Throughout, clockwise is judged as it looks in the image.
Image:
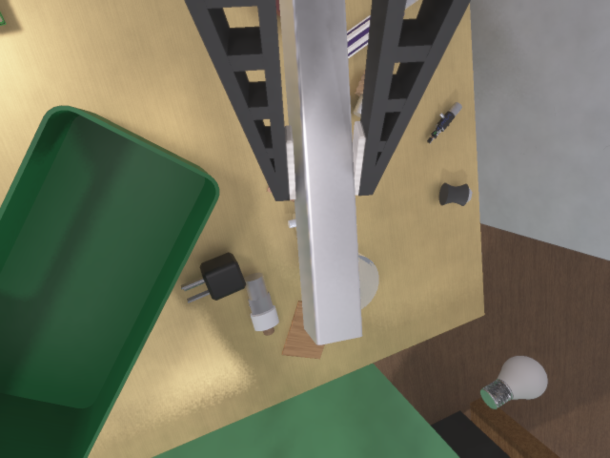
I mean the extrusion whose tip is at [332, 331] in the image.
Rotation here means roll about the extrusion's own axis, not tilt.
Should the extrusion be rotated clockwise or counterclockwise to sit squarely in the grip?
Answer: Clockwise

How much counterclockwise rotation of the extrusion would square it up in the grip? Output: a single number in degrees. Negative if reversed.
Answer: -14
